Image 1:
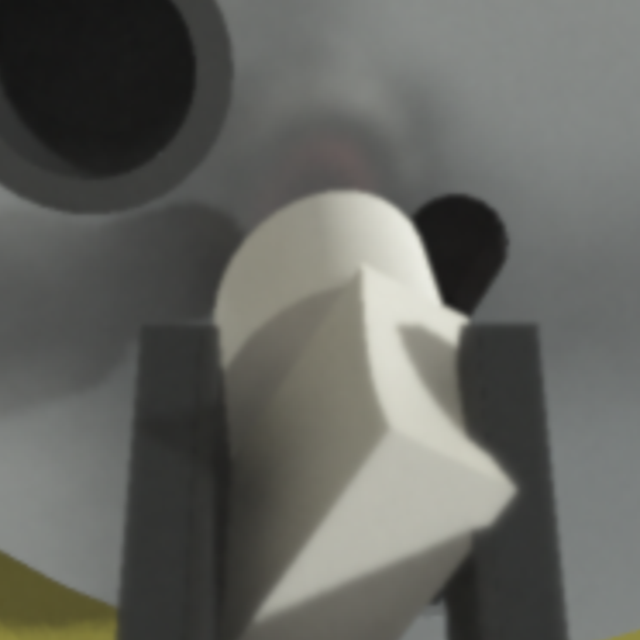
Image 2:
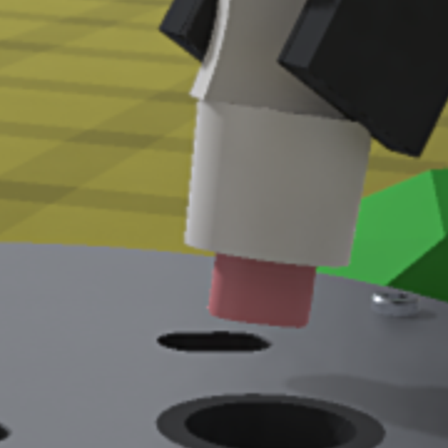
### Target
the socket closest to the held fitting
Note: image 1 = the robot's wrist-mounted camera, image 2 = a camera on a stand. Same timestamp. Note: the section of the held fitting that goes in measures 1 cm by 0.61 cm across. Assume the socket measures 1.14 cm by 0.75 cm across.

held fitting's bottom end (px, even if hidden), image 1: (314,256)
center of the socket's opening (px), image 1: (439,269)
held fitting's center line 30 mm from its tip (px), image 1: (344,502)
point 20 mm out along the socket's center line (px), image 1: (472,371)
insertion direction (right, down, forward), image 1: [-0.03, -0.42, 0.91]
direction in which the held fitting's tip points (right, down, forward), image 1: [-0.06, -0.54, 0.84]
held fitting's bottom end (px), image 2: (257,319)
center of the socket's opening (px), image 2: (214,341)
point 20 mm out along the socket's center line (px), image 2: (223,148)
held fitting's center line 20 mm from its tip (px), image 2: (286,116)
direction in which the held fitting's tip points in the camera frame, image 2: [-0.15, 0.98, 0.16]
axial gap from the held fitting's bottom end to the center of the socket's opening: 5 mm
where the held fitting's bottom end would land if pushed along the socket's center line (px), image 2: (255,366)
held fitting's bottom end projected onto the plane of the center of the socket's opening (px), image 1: (312,236)
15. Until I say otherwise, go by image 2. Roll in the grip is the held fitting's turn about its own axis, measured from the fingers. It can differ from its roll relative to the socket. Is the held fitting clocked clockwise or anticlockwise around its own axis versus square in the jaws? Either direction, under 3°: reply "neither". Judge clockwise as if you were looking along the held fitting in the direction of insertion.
clockwise
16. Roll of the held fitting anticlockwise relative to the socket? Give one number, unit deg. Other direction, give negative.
0
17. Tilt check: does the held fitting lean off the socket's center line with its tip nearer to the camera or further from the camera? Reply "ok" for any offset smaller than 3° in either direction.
nearer
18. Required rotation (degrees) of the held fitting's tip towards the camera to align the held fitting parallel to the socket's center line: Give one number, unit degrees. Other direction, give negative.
-7
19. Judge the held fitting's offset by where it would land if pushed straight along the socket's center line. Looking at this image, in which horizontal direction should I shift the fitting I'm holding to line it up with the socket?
To the left.
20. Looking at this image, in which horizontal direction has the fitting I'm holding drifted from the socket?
To the right.
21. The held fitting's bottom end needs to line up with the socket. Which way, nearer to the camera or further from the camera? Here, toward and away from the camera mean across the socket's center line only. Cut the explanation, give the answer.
further
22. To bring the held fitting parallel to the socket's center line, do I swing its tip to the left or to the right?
right
